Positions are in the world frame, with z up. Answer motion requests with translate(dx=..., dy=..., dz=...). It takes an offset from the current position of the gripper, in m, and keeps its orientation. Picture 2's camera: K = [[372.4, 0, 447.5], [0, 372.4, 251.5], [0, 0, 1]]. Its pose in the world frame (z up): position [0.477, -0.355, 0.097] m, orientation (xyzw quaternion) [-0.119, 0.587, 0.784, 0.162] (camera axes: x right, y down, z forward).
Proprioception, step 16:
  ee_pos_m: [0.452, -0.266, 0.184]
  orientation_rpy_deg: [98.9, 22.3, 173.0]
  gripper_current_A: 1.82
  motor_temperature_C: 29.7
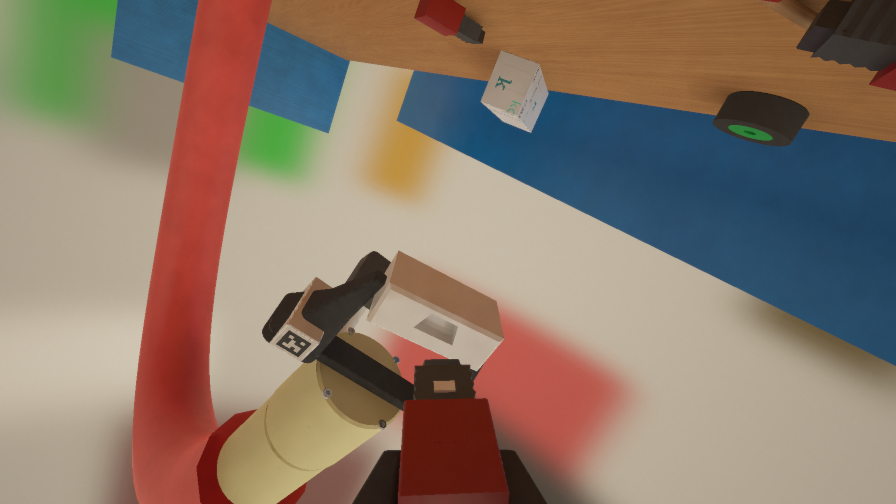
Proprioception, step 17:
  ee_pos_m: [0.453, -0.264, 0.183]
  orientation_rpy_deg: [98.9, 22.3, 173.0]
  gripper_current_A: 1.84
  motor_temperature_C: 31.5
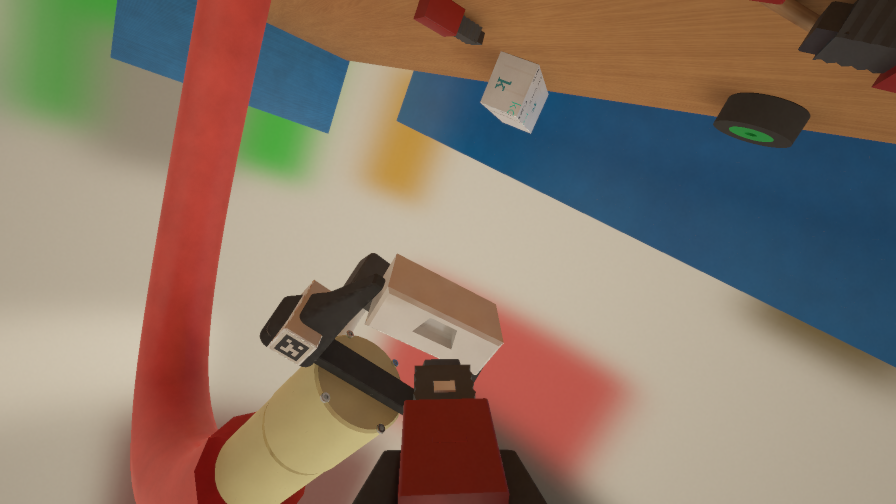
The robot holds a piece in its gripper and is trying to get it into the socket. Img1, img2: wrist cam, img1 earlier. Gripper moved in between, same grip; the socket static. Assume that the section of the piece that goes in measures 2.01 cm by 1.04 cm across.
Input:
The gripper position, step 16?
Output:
[0.452, -0.266, 0.184]
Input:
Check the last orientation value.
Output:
[98.9, 22.3, 173.0]
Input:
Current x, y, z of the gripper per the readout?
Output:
[0.453, -0.264, 0.183]
